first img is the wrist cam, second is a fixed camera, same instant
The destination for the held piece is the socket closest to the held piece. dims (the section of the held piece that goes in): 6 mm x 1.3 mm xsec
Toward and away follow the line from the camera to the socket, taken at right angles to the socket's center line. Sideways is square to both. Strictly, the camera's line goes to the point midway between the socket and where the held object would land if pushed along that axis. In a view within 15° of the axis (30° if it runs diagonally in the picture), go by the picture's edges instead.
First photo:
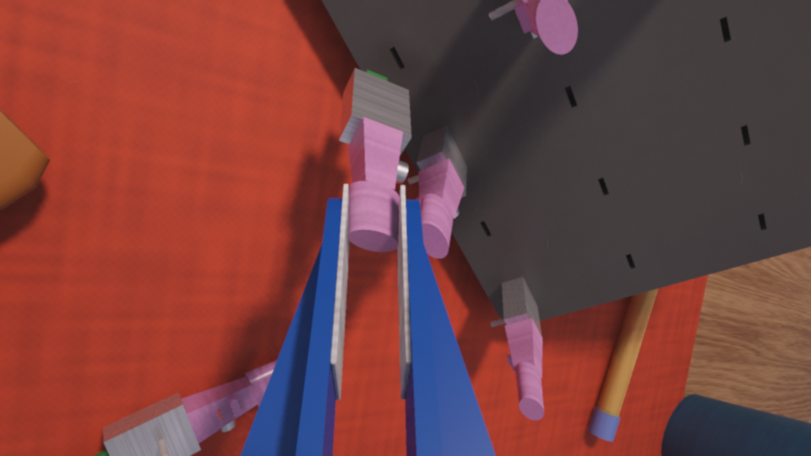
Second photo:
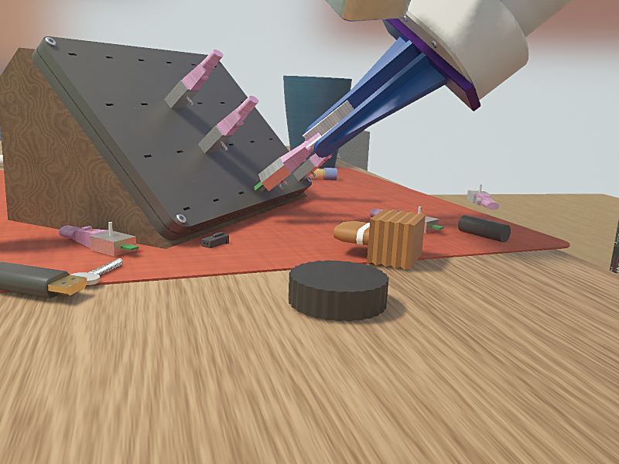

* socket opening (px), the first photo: [397, 58]
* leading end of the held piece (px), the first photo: [376, 75]
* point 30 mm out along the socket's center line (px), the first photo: [378, 91]
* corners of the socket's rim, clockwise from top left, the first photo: [389, 49], [394, 46], [404, 67], [400, 69]
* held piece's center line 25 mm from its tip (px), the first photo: [375, 136]
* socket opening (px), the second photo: [241, 192]
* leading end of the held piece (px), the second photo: [255, 189]
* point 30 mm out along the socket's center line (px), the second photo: [270, 165]
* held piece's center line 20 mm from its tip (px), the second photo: [278, 170]
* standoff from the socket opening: 10.3 mm
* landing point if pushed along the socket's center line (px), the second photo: [245, 198]
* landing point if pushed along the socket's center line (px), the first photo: [382, 65]

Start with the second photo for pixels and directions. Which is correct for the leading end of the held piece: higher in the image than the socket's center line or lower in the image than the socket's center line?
lower

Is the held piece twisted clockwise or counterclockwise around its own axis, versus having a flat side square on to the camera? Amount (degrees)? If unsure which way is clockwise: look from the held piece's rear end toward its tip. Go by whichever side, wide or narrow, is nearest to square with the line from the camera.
Can't tell exactly from this view: probably between 0° and 52° counterclockwise. A closer look or another angle would help.

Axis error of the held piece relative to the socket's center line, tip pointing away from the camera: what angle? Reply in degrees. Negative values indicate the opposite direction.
-19

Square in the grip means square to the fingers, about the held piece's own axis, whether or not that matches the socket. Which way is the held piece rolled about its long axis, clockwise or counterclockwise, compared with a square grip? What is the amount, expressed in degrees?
23° clockwise

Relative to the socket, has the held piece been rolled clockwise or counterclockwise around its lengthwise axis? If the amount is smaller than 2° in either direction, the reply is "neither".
counterclockwise

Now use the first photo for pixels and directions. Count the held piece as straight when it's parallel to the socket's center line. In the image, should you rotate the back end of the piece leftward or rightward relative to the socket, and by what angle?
Leftward, 16°

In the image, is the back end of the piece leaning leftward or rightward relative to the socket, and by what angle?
Rightward, 16°
